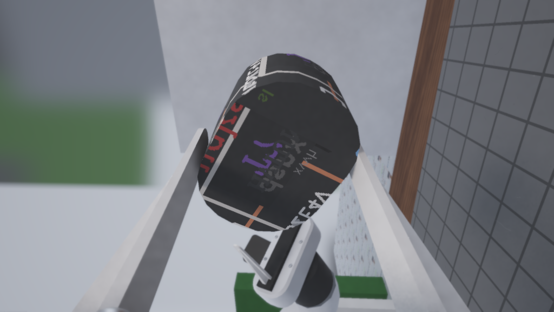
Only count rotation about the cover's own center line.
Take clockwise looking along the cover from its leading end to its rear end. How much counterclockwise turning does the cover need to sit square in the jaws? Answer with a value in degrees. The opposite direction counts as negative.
-29
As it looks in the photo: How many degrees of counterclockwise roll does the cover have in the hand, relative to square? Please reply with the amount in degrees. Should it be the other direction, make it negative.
-29
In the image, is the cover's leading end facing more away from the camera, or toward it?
Away
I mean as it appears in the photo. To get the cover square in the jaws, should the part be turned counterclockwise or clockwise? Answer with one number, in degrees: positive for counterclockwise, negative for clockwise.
29
